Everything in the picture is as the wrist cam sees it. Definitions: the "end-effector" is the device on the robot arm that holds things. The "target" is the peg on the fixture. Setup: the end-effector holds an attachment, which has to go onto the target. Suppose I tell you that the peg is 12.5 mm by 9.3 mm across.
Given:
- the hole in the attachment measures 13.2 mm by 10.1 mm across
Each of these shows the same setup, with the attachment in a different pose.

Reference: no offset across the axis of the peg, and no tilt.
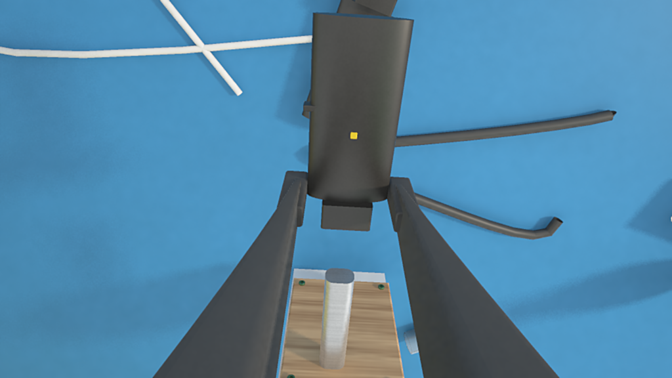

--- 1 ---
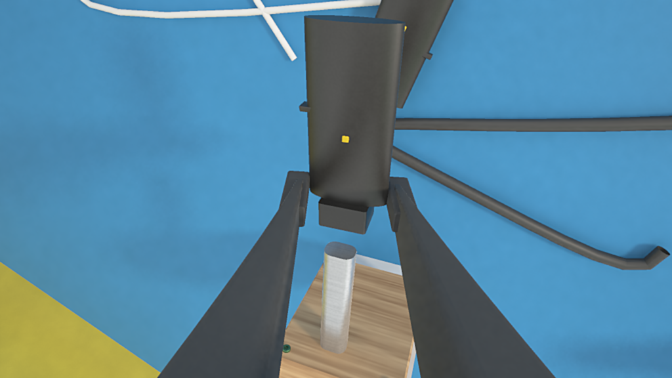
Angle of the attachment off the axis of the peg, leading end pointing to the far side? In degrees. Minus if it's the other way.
3

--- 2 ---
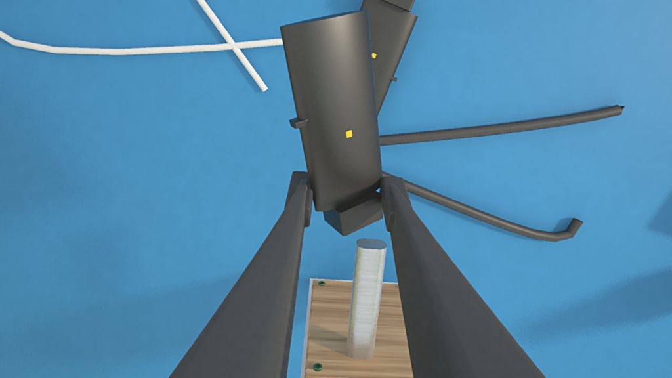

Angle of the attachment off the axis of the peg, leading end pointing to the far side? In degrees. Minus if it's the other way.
11

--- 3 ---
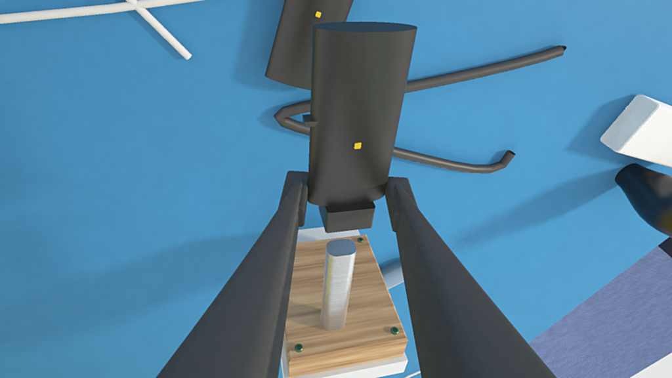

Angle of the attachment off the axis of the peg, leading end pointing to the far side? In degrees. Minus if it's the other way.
0

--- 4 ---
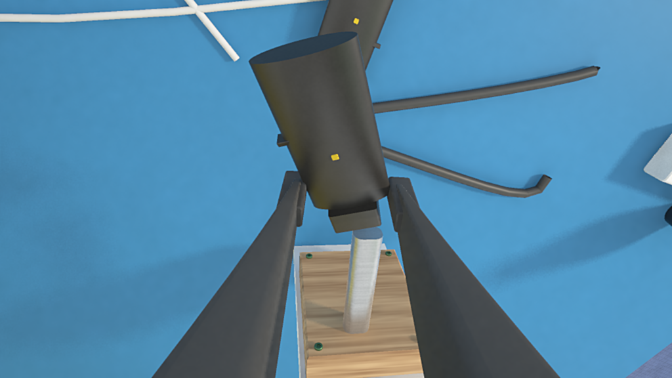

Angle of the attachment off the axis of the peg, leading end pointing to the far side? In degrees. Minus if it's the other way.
20

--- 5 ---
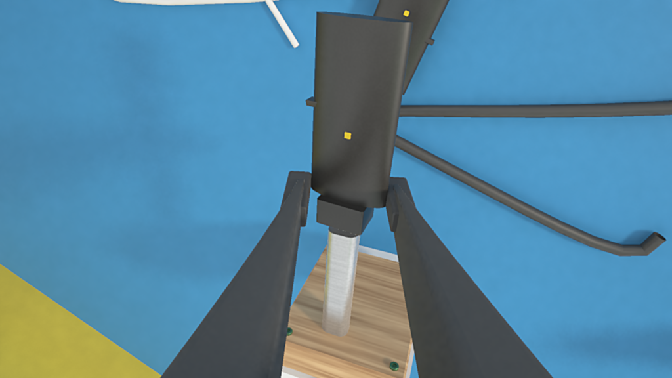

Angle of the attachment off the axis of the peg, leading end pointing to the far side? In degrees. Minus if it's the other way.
1

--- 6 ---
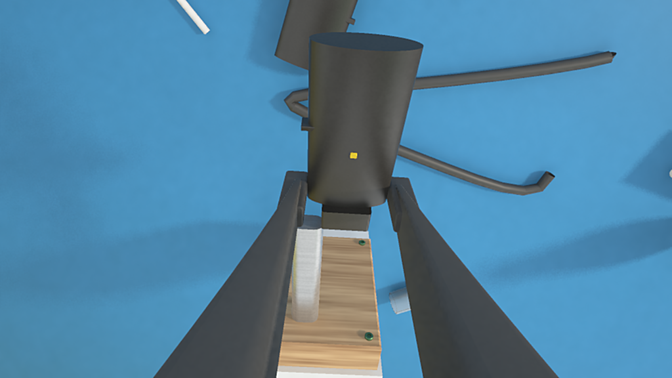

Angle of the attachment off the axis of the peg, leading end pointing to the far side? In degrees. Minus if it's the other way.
14
